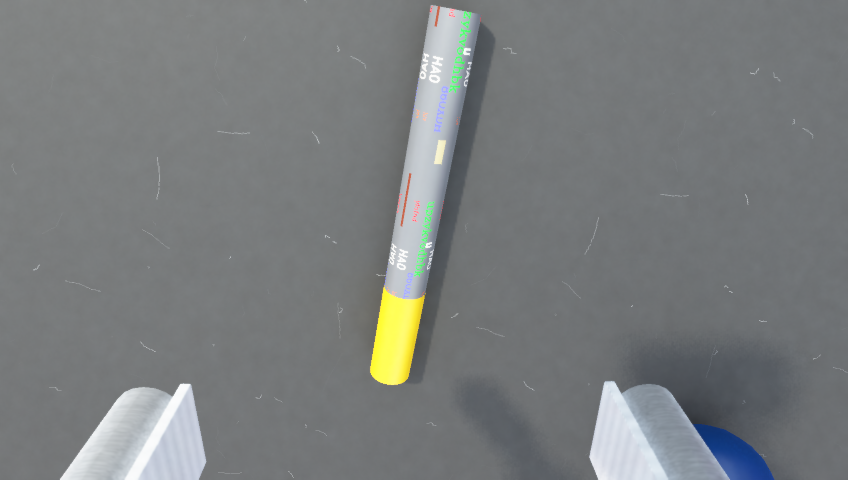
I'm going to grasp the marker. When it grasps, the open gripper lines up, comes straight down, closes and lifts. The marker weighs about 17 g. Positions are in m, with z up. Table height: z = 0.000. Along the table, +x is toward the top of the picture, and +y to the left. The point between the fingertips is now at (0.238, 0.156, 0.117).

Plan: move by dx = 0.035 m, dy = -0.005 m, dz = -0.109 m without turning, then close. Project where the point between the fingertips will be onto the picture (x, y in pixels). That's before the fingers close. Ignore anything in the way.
(416, 102)

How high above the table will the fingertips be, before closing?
0.007 m

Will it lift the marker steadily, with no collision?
Yes.

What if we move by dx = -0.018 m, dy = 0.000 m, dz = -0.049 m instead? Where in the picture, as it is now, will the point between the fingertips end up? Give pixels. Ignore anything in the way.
(402, 341)

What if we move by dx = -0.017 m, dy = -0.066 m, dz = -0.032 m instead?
(674, 375)

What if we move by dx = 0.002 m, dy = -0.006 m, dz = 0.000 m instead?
(433, 411)
